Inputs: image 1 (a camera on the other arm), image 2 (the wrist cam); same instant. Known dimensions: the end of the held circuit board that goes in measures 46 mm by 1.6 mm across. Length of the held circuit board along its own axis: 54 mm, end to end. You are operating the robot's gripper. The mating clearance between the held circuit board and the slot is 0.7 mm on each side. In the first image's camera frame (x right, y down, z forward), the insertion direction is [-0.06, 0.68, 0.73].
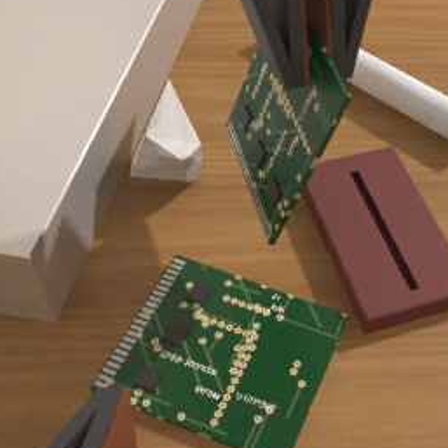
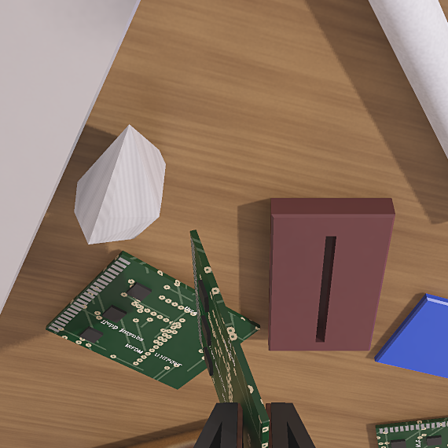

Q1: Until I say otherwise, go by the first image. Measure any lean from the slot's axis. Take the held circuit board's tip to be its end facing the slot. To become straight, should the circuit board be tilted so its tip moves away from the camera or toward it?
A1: It should be tilted so its tip moves away from the camera.

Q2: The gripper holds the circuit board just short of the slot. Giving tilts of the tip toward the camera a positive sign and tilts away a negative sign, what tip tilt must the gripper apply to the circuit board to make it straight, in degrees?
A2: -5°

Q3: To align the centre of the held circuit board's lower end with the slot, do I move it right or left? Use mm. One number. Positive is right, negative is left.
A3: 40.1

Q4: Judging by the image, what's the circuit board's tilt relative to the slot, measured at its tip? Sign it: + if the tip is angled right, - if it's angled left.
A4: -18°

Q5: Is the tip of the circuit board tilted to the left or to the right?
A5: The tip is tilted to the left.

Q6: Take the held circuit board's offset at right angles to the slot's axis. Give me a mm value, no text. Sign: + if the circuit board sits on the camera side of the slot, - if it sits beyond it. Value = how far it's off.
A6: -1.5

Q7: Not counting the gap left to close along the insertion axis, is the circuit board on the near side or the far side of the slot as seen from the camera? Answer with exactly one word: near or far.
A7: far

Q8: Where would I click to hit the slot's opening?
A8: (382, 226)

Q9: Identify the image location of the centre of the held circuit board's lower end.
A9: (248, 182)

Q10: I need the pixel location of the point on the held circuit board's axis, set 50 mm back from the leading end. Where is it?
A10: (310, 46)

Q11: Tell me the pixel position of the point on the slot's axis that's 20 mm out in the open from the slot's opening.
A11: (390, 182)

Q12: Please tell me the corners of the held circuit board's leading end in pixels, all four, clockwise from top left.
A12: (225, 127), (230, 127), (273, 244), (268, 244)

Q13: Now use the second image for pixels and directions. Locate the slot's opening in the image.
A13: (325, 293)

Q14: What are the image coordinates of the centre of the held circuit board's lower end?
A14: (197, 289)

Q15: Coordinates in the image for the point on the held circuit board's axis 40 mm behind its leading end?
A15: (243, 419)

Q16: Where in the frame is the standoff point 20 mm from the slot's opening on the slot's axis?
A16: (330, 347)

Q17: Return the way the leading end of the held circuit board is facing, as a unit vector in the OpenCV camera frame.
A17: [-0.32, -0.67, 0.67]

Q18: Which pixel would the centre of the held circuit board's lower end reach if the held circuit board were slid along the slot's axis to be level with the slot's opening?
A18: (200, 253)

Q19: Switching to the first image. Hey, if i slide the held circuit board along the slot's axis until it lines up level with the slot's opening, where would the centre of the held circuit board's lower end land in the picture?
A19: (249, 212)

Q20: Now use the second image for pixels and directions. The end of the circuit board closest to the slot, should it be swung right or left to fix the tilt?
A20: It should be swung right.
